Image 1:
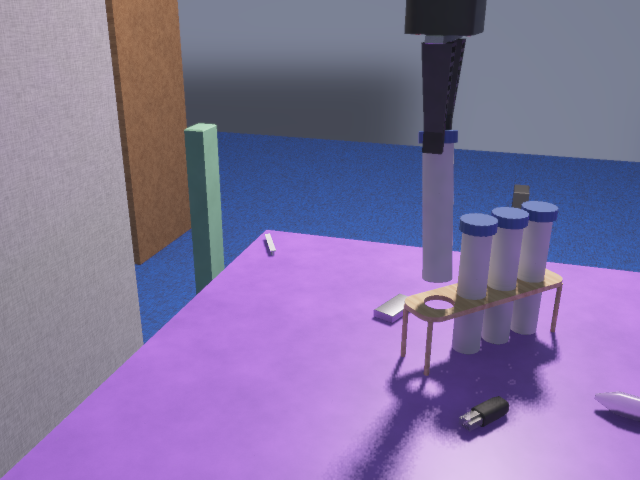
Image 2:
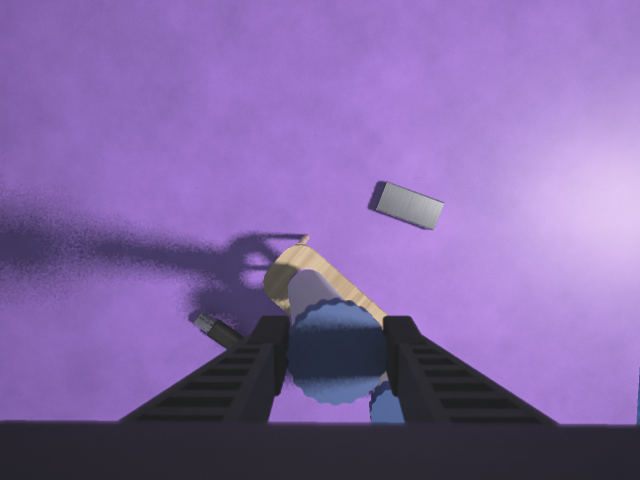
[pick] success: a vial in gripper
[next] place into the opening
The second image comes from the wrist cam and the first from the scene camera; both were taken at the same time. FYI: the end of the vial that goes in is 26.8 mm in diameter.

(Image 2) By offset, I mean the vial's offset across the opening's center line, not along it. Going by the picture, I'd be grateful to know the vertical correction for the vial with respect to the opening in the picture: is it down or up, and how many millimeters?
Down, 3.9 mm

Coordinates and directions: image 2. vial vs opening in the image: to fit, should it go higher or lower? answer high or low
low

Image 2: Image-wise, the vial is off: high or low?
High

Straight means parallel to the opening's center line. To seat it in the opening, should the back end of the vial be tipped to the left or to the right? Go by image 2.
left

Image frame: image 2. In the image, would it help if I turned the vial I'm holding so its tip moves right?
Yes

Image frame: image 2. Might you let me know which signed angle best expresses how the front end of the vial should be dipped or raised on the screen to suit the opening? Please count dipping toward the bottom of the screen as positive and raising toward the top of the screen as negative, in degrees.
-5°

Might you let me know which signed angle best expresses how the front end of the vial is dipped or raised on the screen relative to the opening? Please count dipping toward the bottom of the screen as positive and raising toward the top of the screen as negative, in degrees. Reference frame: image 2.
+5°

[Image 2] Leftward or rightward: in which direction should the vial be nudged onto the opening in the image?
Leftward

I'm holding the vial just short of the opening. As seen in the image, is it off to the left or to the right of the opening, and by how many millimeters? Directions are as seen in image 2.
To the right, 2.8 mm
